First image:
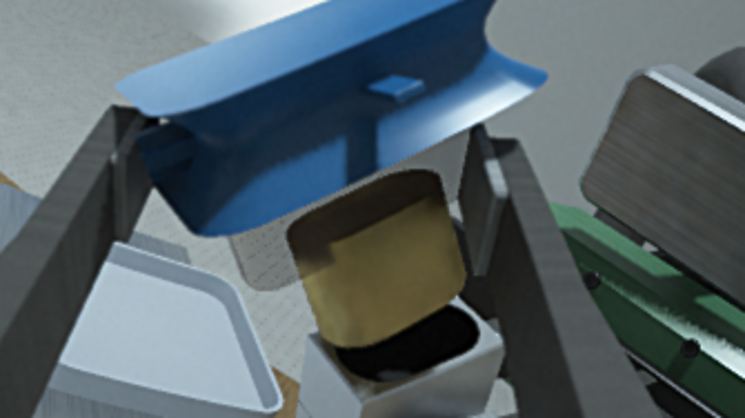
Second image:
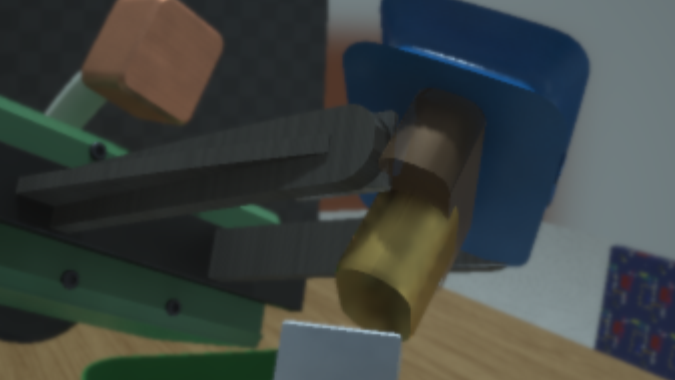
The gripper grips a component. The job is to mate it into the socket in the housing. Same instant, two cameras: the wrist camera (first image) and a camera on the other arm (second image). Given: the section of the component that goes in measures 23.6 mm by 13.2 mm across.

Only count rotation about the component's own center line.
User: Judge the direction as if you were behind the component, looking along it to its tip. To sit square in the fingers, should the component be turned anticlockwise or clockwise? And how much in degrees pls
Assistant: 26 degrees clockwise
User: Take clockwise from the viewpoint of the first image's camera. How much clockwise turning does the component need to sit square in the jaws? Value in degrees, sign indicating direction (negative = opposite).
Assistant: 26
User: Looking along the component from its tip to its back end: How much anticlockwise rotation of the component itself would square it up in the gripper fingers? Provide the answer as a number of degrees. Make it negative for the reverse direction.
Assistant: 26
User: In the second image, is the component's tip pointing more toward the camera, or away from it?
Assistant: toward
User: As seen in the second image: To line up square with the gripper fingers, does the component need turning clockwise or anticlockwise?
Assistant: anticlockwise
